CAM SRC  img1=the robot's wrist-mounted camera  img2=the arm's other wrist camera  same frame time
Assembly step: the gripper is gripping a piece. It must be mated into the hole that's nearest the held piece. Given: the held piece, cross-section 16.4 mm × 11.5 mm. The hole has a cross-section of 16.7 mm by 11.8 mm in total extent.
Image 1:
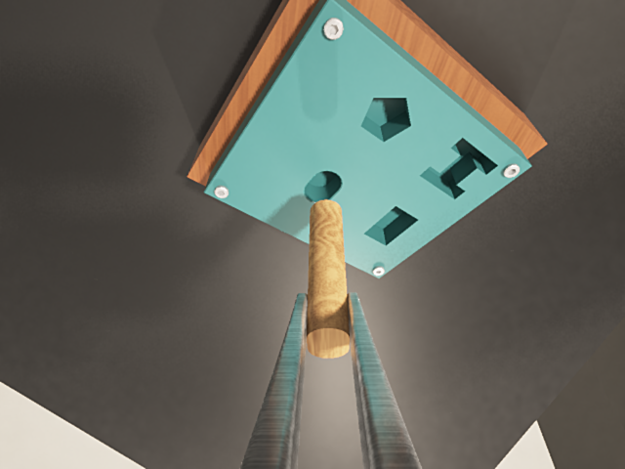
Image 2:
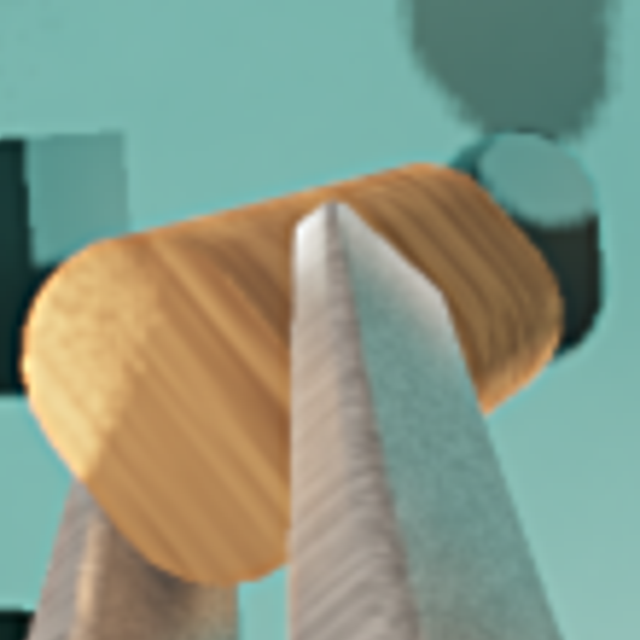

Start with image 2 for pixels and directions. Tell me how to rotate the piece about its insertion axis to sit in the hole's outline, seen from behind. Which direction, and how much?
Clockwise, 37 degrees
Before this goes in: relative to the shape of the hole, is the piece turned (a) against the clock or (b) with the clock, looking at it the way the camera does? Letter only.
a
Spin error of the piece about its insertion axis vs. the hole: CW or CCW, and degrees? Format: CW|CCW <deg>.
CCW 37
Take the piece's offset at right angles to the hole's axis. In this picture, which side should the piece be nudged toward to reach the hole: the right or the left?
It should be nudged toward the right.
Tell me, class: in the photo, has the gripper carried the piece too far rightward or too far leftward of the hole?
It has carried it too far leftward.
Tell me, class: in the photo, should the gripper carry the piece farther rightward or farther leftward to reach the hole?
It should carry it farther rightward.
